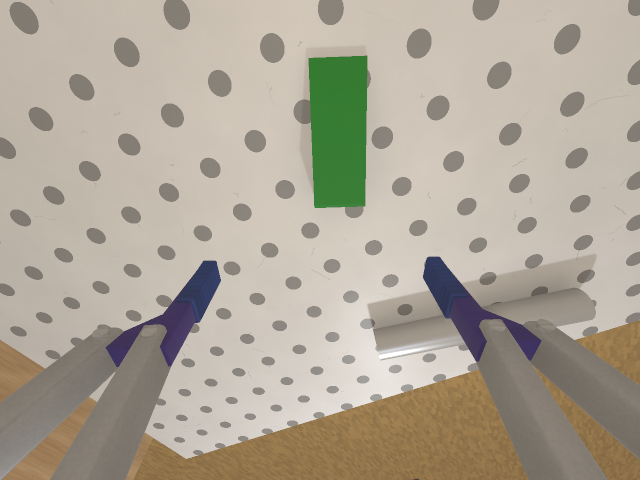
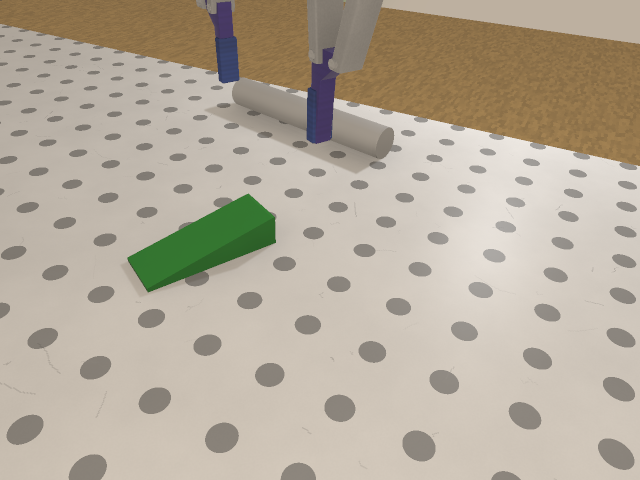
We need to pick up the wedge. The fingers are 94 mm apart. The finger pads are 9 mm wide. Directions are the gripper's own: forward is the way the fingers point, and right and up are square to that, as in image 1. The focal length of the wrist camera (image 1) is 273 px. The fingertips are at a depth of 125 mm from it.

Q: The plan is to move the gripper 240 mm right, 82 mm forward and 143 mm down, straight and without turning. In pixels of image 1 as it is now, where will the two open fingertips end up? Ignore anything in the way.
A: (521, 339) and (618, 337)

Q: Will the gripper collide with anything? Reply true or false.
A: true

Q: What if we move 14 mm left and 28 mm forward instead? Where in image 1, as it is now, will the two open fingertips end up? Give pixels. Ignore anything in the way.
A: (209, 241) and (380, 238)

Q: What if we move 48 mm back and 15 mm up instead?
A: (153, 326) and (493, 321)

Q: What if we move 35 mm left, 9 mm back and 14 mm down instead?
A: (141, 309) and (347, 306)

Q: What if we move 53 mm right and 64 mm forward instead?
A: (329, 214) and (471, 211)

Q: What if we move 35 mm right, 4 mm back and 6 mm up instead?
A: (292, 263) and (508, 259)

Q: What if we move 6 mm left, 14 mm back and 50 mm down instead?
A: (217, 370) and (405, 367)

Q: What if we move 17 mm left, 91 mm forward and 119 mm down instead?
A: (255, 318) and (353, 316)
